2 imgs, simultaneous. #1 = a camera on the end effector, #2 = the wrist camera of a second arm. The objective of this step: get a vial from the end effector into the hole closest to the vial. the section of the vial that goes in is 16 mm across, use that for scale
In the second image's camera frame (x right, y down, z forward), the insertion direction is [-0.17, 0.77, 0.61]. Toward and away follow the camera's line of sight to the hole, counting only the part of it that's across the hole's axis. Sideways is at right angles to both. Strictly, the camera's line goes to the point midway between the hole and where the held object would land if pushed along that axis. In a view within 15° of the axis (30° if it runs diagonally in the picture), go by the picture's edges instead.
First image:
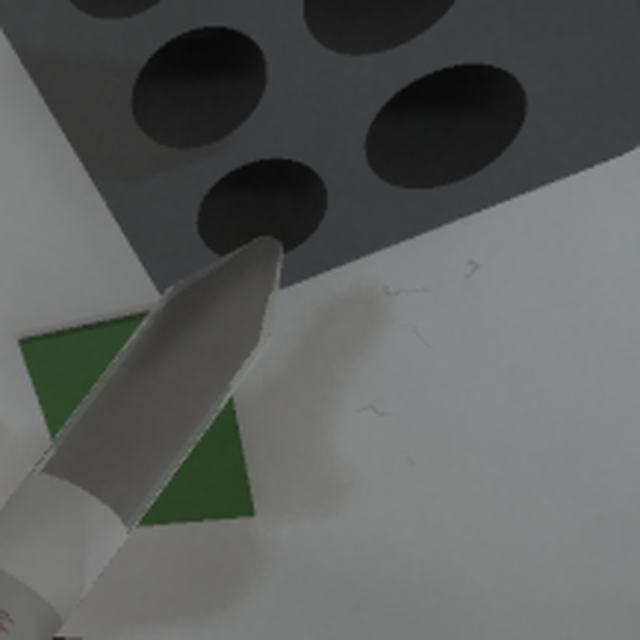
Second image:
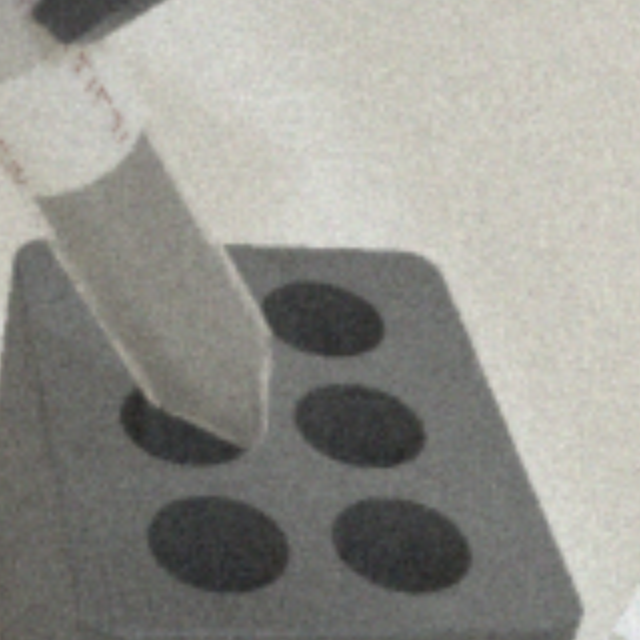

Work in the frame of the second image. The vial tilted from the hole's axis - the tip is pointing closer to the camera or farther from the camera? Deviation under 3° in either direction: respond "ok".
farther
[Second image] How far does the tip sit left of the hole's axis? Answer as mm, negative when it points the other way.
-1
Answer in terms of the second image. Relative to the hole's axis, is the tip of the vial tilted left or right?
right
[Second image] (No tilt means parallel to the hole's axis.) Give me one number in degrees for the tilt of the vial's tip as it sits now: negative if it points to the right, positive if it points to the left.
-29°
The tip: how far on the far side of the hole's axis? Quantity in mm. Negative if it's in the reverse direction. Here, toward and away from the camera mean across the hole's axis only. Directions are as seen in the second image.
3
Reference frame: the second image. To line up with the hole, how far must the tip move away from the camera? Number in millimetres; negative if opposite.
-3
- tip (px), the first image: (269, 245)
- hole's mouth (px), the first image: (260, 212)
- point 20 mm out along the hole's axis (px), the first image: (262, 280)
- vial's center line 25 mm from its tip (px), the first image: (173, 375)
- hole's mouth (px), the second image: (218, 543)
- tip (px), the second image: (251, 434)
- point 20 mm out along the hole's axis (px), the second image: (246, 415)
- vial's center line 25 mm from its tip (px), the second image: (168, 296)
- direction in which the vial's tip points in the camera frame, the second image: [0.37, 0.61, 0.70]
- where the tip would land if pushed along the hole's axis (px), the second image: (229, 531)
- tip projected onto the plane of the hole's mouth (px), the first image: (267, 195)
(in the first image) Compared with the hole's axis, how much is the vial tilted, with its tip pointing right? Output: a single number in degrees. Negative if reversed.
30
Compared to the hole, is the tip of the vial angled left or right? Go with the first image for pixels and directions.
Right.
